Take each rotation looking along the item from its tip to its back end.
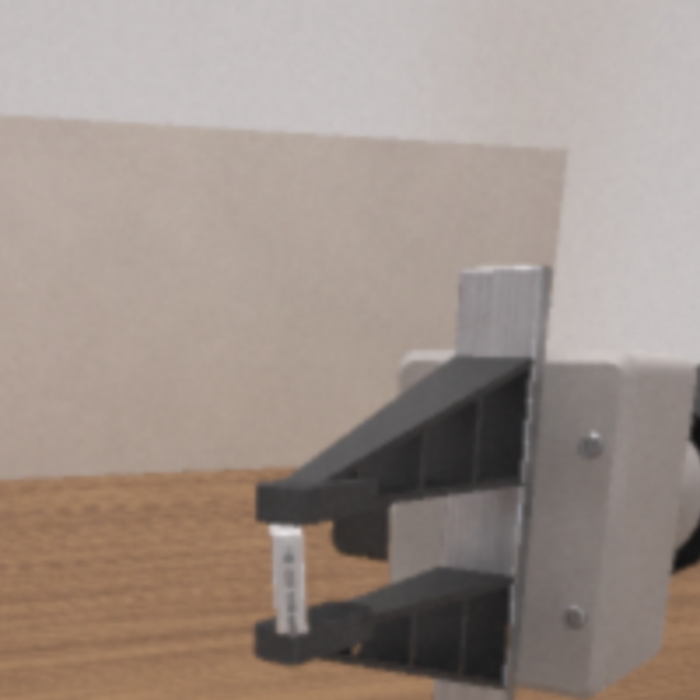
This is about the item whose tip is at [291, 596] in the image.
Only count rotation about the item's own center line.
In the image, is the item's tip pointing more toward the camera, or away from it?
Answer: toward
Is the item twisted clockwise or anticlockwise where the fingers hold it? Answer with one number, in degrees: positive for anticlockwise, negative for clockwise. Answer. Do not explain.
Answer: 5
